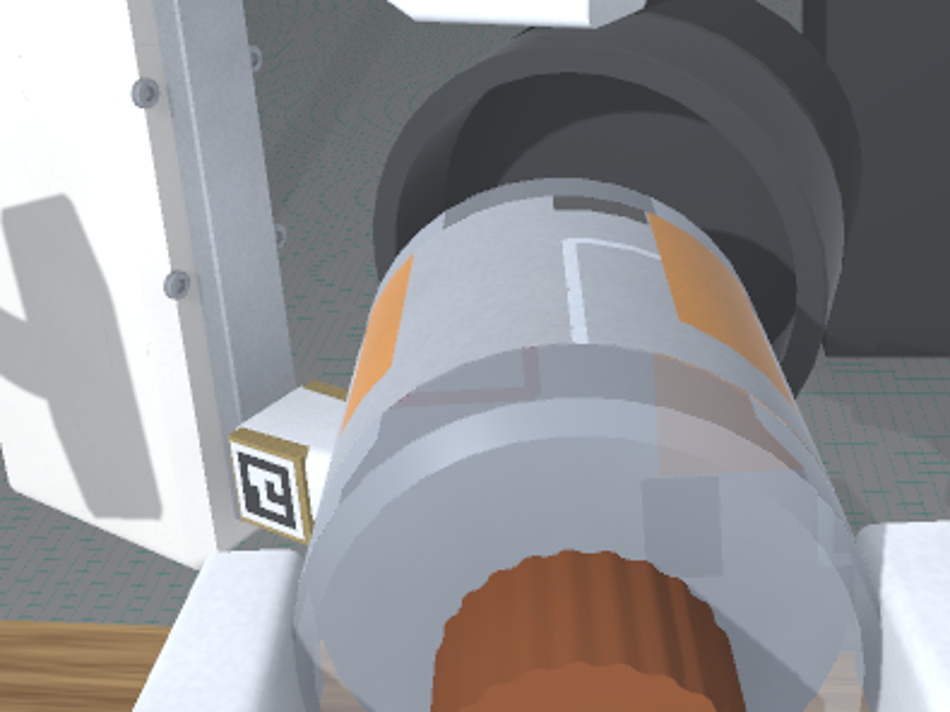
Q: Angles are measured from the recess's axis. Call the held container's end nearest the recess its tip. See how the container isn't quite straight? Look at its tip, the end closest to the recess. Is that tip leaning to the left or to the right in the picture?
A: Left
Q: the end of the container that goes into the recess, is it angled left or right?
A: left
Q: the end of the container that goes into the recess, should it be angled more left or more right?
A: right
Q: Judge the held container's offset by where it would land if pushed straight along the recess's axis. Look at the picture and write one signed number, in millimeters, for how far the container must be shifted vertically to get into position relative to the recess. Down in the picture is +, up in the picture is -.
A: -6 mm
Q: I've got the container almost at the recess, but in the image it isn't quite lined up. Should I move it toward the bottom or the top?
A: top
